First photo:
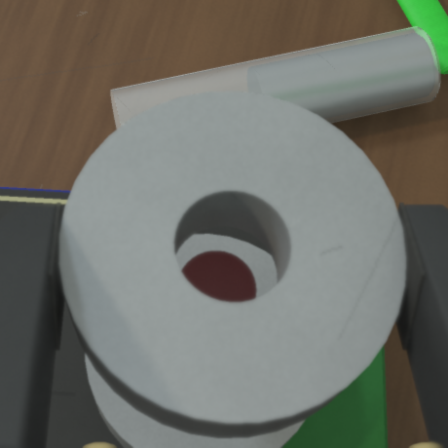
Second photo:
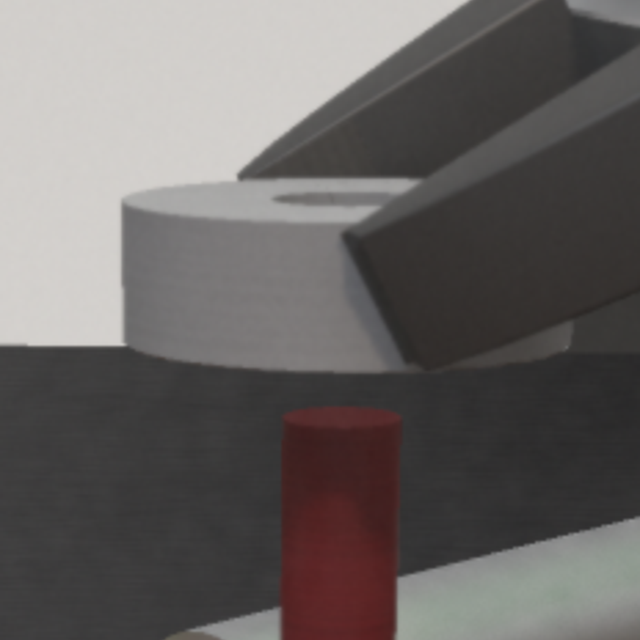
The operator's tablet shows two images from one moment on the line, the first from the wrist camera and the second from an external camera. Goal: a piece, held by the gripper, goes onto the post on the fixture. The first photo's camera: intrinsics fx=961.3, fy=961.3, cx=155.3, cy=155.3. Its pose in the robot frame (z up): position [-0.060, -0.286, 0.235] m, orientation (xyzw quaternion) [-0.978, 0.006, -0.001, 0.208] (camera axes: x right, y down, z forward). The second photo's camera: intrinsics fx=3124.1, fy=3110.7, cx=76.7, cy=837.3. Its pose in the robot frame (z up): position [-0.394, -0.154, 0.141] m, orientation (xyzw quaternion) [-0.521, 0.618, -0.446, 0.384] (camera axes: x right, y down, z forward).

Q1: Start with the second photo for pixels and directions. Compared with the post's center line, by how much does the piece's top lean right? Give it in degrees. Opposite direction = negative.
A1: 0
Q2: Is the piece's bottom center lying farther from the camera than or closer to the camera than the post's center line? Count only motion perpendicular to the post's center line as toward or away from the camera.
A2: farther
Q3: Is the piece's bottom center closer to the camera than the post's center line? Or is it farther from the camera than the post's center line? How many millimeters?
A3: 0.8 mm farther
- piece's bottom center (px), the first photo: (224,276)
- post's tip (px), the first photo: (216,288)
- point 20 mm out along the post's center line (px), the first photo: (224,251)
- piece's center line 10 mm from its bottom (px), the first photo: (229,257)
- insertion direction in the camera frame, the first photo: [0.00, 0.41, 0.91]
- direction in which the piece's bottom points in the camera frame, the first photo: [-0.01, 0.40, 0.92]
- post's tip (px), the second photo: (341,417)
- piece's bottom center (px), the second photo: (345,340)
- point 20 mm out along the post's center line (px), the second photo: (344,241)
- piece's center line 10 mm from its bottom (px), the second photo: (347,252)
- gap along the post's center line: 8.7 mm
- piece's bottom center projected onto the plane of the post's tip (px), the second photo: (344,415)
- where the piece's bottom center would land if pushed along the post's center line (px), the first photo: (220,291)
